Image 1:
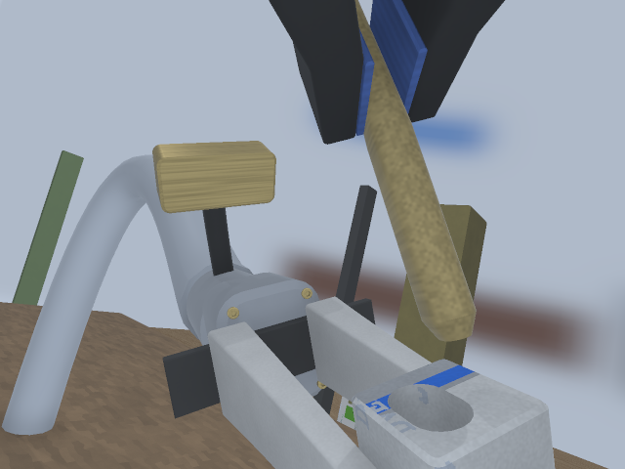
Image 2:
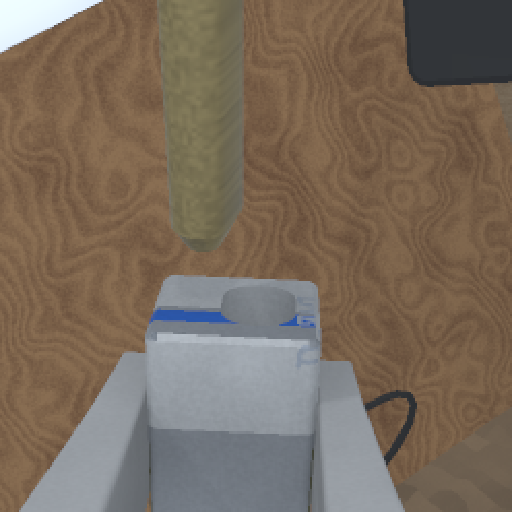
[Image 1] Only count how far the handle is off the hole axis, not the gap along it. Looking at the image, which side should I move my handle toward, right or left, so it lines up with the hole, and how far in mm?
Left, 6.4 mm
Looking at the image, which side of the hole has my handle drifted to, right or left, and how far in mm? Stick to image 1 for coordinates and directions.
Right, 6.4 mm
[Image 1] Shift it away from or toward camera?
Toward
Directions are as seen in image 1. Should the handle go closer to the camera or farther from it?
Closer
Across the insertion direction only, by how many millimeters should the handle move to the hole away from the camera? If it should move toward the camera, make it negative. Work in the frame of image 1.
-5.1 mm
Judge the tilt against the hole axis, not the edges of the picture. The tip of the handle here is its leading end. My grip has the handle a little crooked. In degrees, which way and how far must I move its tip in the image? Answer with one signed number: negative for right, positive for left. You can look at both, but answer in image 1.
10.3°
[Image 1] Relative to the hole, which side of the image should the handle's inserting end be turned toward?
Left
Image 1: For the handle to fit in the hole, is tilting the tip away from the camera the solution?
Yes
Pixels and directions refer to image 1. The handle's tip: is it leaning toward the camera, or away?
toward
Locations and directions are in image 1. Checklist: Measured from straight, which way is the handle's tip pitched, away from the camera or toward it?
The tip is pitched 13.1° toward the camera.
